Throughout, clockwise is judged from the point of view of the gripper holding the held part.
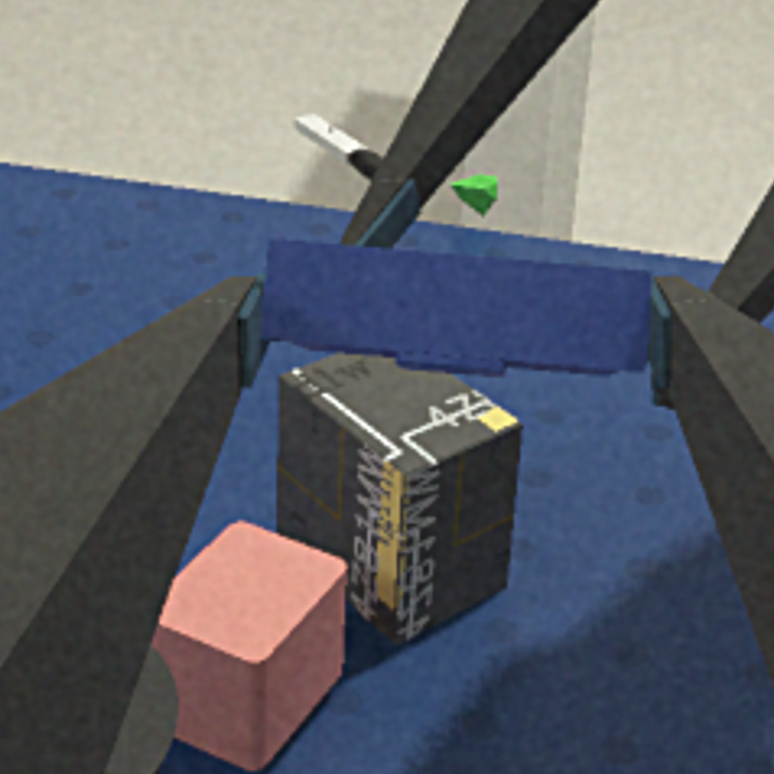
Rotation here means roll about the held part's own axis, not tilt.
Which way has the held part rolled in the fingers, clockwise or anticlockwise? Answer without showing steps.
clockwise
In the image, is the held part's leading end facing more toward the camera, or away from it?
away
